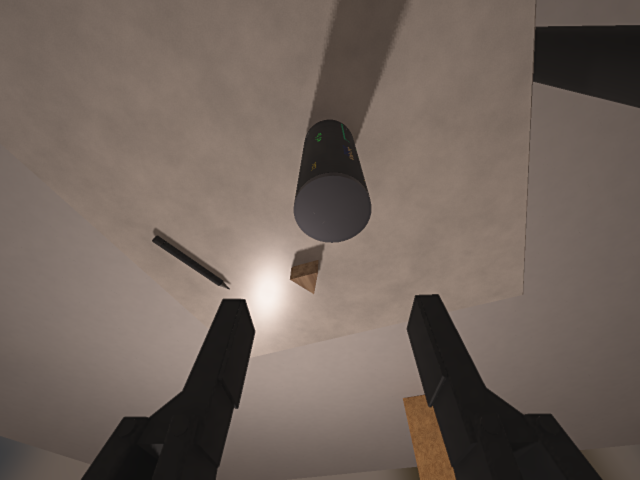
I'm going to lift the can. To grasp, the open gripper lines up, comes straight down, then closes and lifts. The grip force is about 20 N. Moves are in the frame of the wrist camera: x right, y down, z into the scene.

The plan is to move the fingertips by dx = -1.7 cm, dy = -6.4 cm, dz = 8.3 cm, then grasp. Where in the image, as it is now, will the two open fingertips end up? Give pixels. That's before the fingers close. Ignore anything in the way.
[256, 199] and [349, 196]

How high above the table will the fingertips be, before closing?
11.3 cm

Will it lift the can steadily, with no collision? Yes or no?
No
